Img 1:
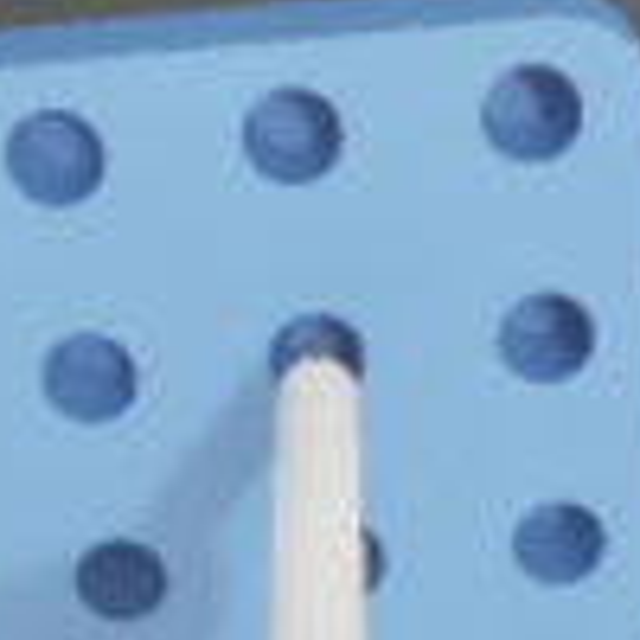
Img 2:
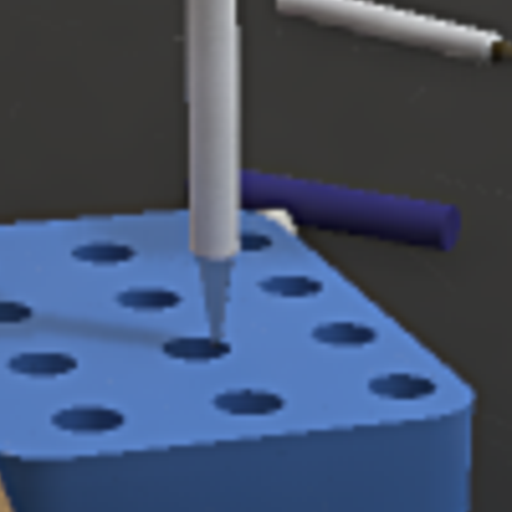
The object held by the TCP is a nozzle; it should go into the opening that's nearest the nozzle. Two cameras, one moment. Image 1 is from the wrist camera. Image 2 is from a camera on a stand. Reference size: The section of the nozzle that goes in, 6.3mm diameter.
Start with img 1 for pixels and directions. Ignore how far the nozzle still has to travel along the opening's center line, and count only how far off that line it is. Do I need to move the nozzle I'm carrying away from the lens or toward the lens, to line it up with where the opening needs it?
I need to move it away from the lens.
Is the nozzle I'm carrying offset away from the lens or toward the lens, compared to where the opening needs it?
It's offset toward the lens.
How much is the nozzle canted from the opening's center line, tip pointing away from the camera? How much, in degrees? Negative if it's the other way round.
-2
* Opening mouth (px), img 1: [316, 358]
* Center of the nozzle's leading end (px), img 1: [318, 331]
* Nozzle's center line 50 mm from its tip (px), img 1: [316, 532]
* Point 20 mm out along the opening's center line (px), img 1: [314, 425]
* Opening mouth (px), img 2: [195, 348]
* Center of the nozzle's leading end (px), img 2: [216, 346]
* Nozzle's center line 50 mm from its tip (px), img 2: [212, 69]
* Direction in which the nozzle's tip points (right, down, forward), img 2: [-0.02, 0.95, 0.32]
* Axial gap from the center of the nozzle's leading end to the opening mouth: 0 mm
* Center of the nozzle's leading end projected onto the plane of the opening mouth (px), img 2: [216, 347]
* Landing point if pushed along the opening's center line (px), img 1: [318, 330]
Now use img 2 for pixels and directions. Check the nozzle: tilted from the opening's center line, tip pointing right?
Yes
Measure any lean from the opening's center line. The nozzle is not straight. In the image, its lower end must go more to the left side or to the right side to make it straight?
left
